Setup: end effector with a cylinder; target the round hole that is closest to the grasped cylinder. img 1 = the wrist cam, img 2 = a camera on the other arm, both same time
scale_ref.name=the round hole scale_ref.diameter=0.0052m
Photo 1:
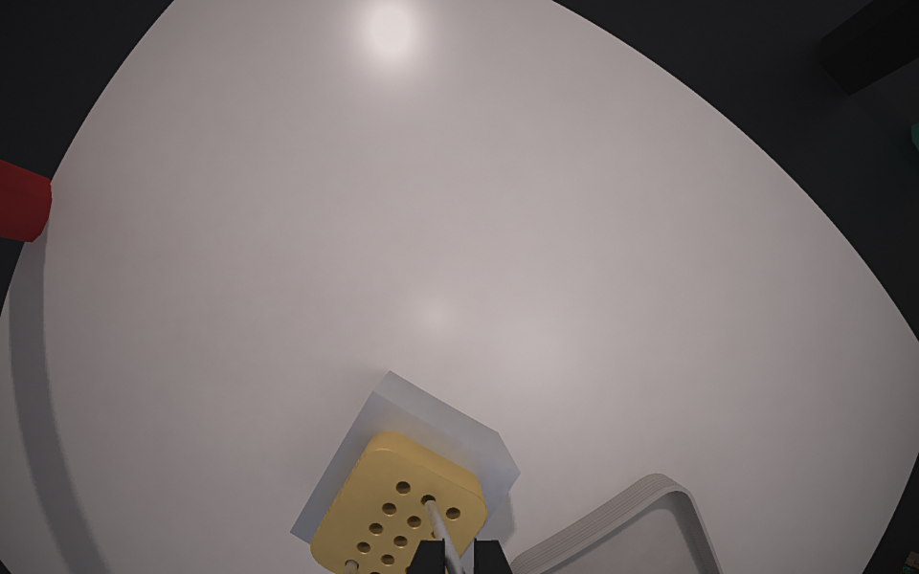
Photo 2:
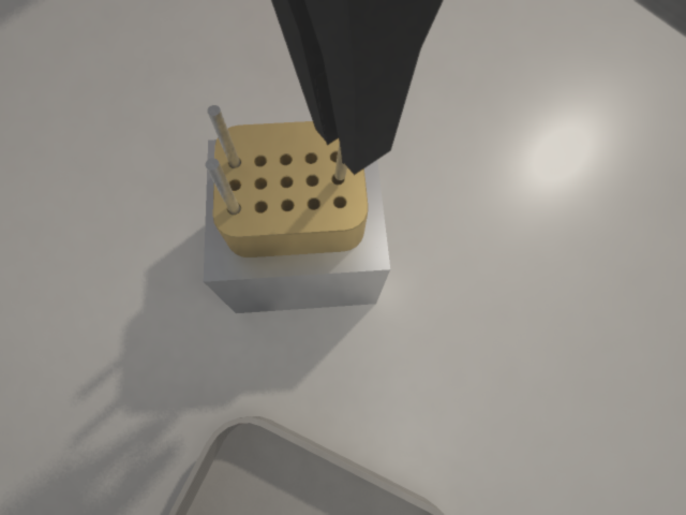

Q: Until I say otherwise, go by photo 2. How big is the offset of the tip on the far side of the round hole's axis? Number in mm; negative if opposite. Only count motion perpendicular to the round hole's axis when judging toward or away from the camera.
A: -0.5

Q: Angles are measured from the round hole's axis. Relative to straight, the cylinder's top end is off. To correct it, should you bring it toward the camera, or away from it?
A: away

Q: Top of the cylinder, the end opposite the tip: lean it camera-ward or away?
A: Away

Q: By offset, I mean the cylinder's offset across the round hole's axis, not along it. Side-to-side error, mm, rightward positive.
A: 0.8 mm

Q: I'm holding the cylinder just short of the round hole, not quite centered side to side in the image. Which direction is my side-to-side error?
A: Rightward.
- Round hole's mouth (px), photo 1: (428, 501)
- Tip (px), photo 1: (430, 505)
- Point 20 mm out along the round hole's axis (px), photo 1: (427, 526)
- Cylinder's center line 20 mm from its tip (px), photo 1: (441, 534)
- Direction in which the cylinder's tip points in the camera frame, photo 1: [-0.23, 0.00, 0.97]
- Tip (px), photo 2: (340, 174)
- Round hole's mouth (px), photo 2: (337, 178)
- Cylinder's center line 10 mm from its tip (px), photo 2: (341, 165)
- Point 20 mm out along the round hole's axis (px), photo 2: (338, 151)
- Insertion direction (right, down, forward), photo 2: [-0.01, 0.34, 0.94]
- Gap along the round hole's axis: 4.2 mm
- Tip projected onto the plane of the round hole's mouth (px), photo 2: (339, 180)
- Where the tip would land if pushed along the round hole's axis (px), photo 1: (430, 500)
